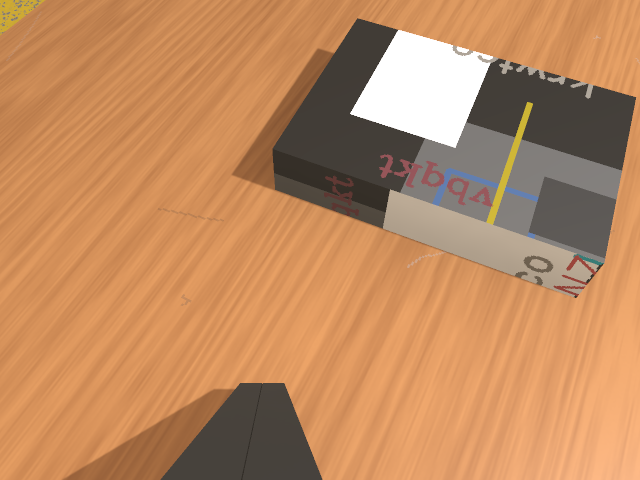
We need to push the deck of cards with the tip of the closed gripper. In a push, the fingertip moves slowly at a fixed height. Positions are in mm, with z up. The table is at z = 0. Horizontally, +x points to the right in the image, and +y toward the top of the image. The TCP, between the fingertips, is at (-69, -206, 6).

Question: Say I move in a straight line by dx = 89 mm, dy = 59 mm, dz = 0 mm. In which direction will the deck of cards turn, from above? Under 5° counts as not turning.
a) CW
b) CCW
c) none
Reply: b

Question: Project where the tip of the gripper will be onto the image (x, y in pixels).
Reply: (589, 195)
